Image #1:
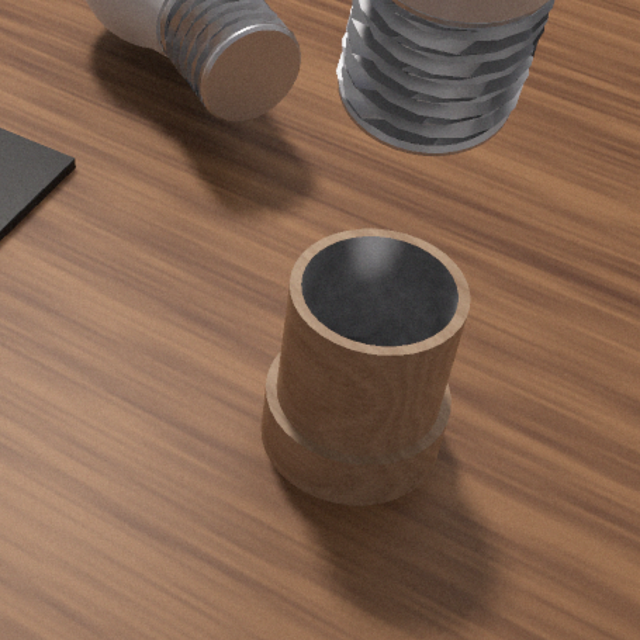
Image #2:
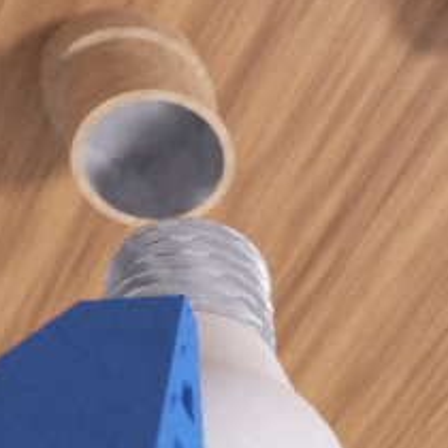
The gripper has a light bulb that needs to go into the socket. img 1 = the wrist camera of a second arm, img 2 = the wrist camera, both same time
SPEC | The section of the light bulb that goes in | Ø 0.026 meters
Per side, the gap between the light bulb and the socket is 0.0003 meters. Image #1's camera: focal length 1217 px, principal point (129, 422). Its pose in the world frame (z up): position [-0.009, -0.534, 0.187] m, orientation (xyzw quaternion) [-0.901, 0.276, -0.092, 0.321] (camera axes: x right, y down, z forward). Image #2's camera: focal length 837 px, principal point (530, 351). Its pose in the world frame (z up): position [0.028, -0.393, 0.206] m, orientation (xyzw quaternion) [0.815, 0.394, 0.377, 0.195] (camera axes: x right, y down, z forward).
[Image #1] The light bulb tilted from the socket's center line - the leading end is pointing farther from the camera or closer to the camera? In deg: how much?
Farther, 11.6°

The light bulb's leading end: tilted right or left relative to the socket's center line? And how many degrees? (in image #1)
Left, 2.9°

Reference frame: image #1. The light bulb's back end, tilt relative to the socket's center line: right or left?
Right
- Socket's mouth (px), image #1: (379, 289)
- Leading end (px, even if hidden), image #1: (424, 91)
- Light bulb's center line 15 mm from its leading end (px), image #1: (446, 12)
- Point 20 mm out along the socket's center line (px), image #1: (398, 198)
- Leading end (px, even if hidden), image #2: (191, 277)
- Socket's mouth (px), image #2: (156, 162)
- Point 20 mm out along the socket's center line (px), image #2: (175, 212)
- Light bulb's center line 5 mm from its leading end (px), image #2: (190, 295)
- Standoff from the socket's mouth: 41.1 mm
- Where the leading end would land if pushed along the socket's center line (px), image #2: (150, 164)
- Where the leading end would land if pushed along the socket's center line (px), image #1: (381, 294)
